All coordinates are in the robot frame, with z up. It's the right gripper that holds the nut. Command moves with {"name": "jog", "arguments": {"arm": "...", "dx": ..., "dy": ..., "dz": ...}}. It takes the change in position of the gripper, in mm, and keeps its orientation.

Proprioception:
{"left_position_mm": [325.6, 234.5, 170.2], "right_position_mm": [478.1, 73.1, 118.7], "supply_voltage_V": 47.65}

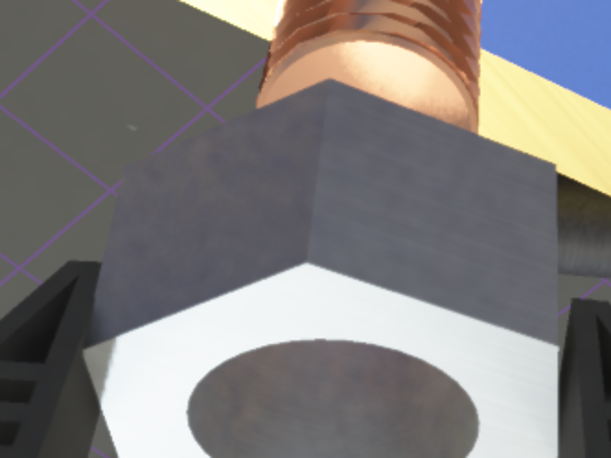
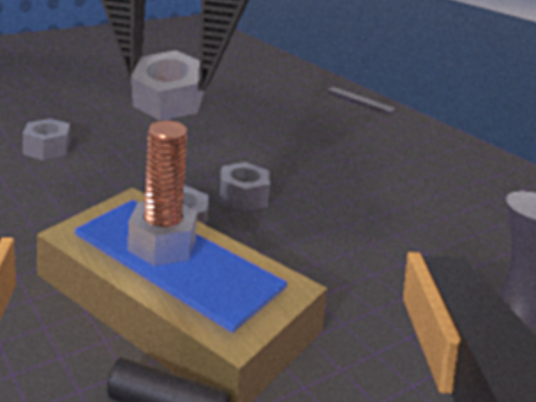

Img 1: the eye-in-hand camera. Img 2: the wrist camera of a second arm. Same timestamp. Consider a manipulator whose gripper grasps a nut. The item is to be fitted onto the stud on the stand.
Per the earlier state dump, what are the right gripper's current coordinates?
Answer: [478.1, 73.1, 118.7]

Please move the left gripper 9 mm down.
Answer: {"name": "jog", "arguments": {"arm": "left", "dx": 0.0, "dy": 0.0, "dz": -9.0}}
